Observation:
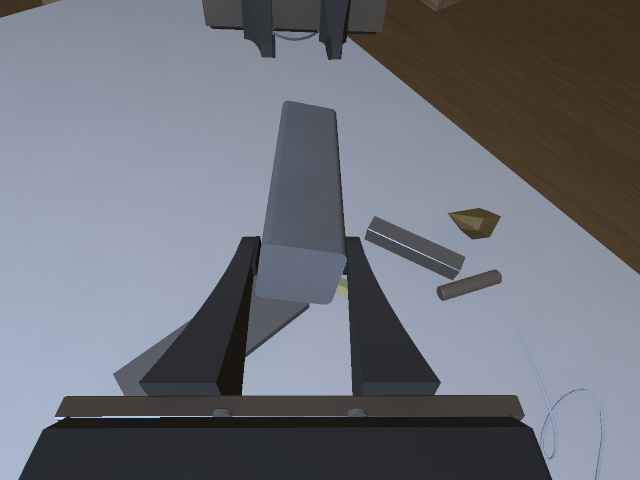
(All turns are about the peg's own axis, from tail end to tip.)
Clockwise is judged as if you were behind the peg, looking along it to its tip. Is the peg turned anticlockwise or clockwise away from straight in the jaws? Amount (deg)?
11 degrees clockwise
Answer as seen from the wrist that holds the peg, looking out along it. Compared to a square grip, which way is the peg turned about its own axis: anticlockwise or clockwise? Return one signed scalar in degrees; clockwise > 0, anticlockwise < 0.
11
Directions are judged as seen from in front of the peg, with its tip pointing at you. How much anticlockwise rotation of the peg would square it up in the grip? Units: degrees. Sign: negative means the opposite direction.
-11
